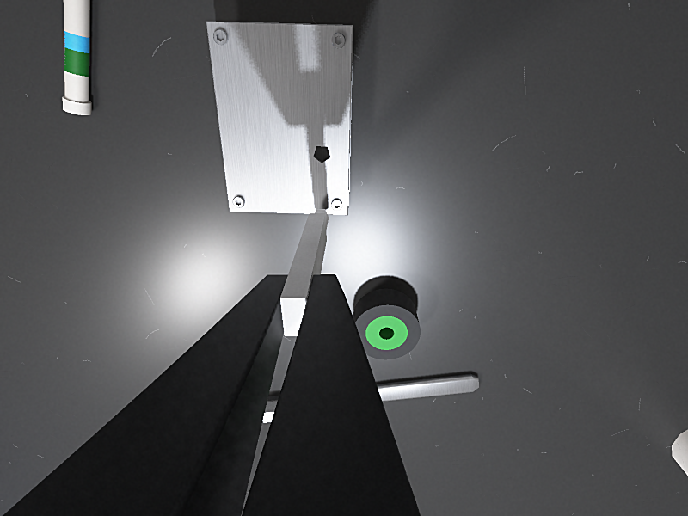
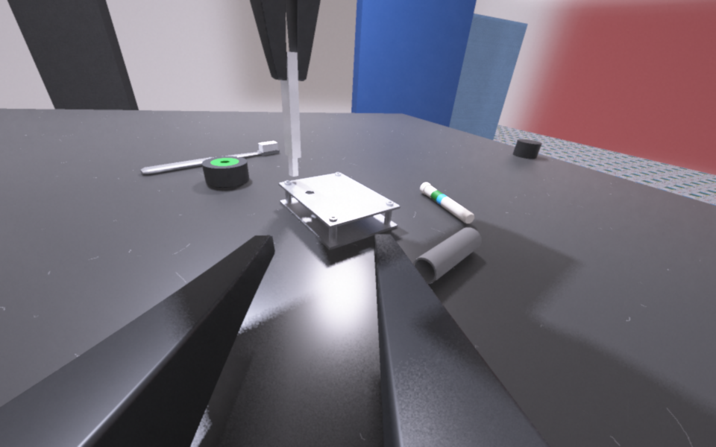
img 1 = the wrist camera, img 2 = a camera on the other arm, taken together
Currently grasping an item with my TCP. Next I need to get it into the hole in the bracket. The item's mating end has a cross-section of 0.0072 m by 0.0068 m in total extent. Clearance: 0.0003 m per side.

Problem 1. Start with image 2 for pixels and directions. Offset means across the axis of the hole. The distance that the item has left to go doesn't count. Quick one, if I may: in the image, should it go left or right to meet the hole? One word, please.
right

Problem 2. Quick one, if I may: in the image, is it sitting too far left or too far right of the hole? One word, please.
left

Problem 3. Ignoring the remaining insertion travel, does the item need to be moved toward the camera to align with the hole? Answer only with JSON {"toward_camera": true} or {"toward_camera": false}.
{"toward_camera": true}

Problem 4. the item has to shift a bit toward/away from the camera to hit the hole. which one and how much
toward, 24.7 mm

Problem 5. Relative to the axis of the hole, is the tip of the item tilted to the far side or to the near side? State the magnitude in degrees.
far side, 0.7°

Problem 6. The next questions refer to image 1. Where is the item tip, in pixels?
(321, 215)

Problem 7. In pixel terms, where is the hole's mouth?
(321, 154)

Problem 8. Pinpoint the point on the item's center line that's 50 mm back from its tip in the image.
(309, 262)

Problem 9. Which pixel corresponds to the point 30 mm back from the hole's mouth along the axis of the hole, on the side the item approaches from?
(315, 169)

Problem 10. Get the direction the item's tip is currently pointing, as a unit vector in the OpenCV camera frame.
[0.01, -0.43, 0.90]

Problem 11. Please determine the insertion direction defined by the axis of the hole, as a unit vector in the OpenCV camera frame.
[0.02, -0.44, 0.90]

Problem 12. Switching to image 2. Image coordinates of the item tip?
(294, 175)

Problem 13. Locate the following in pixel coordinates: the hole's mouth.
(309, 192)

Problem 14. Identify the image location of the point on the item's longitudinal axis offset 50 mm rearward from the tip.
(290, 108)

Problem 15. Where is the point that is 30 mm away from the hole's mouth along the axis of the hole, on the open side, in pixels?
(308, 152)

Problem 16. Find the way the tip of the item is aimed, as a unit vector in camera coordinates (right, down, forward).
[-0.07, 0.87, 0.50]

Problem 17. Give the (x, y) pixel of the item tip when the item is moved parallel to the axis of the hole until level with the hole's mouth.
(294, 180)

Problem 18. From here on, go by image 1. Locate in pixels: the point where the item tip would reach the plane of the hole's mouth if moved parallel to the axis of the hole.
(322, 211)
